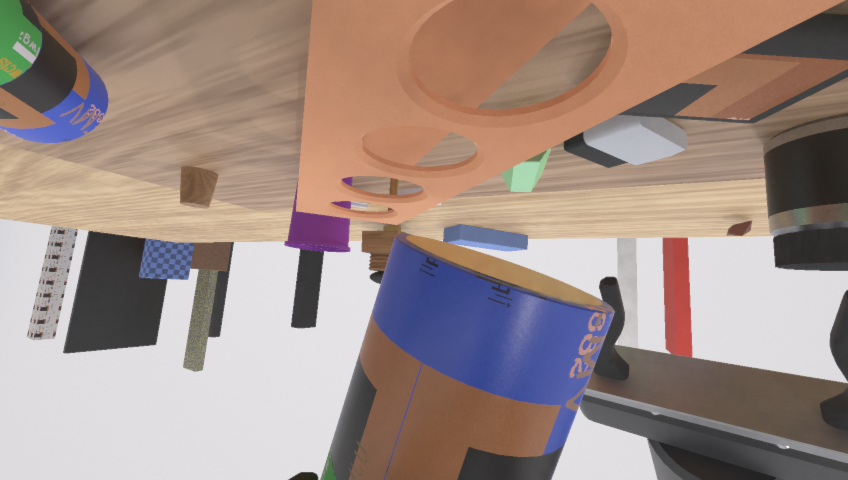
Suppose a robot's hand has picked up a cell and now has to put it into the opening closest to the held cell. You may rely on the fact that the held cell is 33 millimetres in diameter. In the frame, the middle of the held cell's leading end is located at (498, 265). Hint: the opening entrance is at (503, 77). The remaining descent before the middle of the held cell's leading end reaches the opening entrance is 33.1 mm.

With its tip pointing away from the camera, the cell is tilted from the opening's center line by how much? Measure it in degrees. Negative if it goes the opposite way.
-10

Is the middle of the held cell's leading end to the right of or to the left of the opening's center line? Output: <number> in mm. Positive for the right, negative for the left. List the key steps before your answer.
Tip at (498, 265), opening at (503, 77)
Gap along the axis ≈ 33.1 mm
Pushed straight in, it lands at (506, 67)
Its miss has a component of 2.8 px to the right
Scale that way ≈ 6.02 px/mm
Offset = 2.8 / 6.02 = 0.5 mm
Answer: 0.5

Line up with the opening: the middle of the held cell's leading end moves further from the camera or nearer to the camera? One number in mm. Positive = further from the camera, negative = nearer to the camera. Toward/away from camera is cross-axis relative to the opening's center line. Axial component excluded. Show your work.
Tip at (498, 265), opening at (503, 77)
Gap along the axis ≈ 33.1 mm
Pushed straight in, it lands at (506, 67)
Its miss has a component of 9.2 px nearer to the camera
Scale that way ≈ 3.68 px/mm
Offset = 9.2 / 3.68 = 2.5 mm
Answer: 2.5

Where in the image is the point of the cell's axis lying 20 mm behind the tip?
(458, 384)

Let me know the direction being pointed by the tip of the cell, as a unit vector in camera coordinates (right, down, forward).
[0.30, -0.95, -0.09]

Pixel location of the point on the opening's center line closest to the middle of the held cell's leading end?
(495, 266)
